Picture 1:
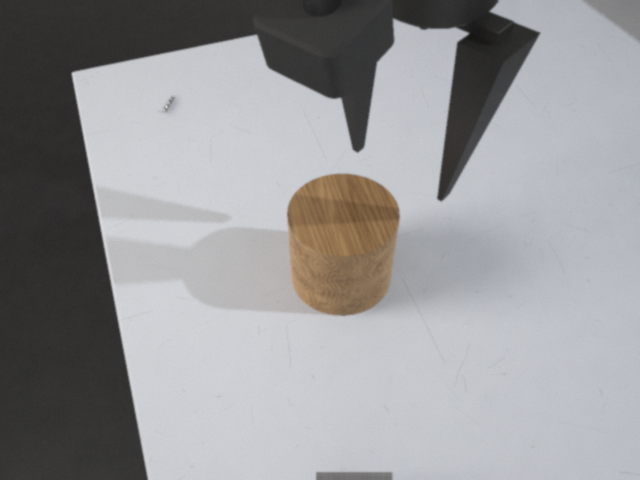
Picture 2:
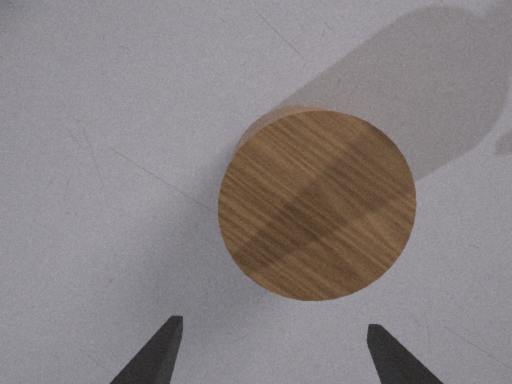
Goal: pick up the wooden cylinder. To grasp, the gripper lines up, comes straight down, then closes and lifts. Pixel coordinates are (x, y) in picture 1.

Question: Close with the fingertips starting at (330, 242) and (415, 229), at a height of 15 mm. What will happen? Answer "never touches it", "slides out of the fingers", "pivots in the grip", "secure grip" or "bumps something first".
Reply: bumps something first
